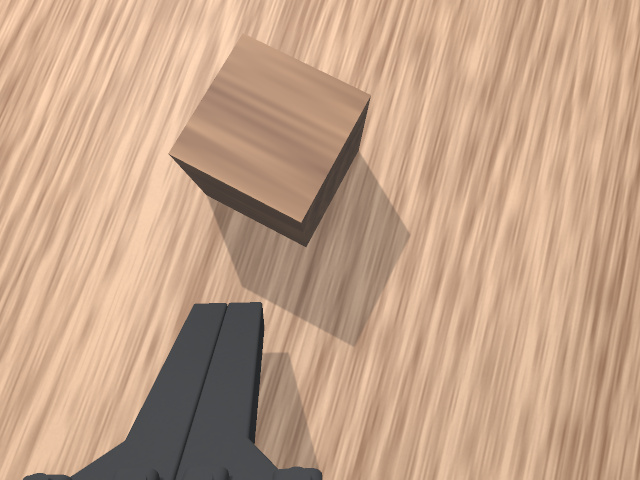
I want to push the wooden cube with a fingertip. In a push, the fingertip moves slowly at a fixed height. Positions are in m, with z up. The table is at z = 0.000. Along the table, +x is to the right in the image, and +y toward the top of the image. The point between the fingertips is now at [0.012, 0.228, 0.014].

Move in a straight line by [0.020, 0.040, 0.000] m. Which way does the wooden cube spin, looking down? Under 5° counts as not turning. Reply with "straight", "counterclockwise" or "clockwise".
counterclockwise
